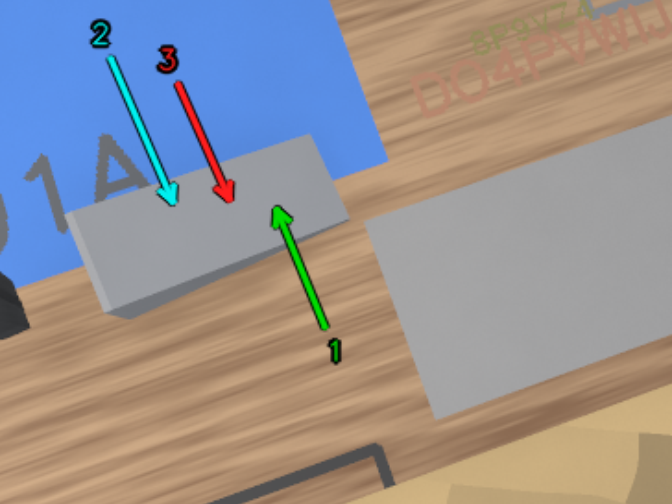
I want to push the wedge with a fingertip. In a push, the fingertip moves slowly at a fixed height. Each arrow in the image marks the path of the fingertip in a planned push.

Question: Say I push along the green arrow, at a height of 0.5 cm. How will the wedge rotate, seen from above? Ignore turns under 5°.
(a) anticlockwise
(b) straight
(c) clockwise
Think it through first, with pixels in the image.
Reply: The push goes from (324, 327) to (276, 209).
In the image, it goes mostly up.
The center of mass is at (187, 233). Projected to the push's height, it's at (190, 236).
The push's line passes right of the center of mass.
Pushing up, right of the center of mass, turns it counterclockwise.
Answer: a
